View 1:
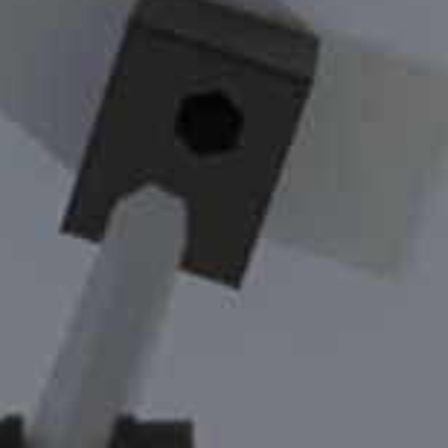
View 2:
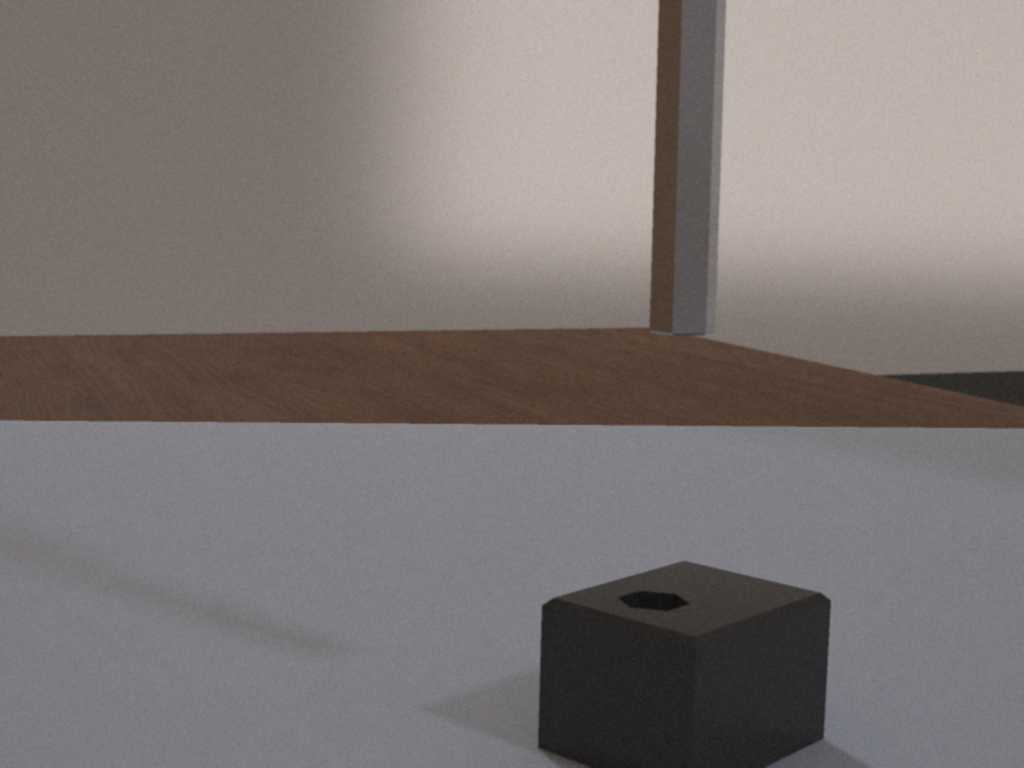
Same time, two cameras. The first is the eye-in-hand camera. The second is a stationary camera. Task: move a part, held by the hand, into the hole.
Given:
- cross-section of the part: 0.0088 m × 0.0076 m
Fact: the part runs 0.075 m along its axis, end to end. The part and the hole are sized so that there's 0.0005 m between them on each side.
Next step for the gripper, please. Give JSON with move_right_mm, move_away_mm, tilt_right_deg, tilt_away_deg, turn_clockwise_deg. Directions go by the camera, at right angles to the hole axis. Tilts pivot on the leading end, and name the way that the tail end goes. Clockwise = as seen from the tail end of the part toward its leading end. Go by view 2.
{"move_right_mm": -2.4, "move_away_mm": 1.6, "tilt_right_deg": 0, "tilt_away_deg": 0, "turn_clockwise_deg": 20}

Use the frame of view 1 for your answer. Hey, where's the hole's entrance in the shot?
[209, 124]

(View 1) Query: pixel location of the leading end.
[152, 219]

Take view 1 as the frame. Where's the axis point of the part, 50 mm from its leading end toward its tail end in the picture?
[84, 422]

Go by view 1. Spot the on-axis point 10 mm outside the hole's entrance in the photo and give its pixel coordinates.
[201, 148]

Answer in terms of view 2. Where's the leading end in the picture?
[682, 332]

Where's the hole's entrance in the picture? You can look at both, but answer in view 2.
[653, 600]

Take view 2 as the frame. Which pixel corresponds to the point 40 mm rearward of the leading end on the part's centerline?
[692, 20]

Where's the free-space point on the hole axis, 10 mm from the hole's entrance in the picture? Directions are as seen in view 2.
[656, 528]

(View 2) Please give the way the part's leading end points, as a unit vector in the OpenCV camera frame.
[-0.02, 0.99, 0.13]

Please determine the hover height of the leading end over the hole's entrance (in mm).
36.6 mm

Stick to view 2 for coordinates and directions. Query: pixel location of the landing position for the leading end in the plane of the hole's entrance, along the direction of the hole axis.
[671, 604]

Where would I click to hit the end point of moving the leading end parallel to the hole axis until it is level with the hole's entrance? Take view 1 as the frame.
[187, 118]
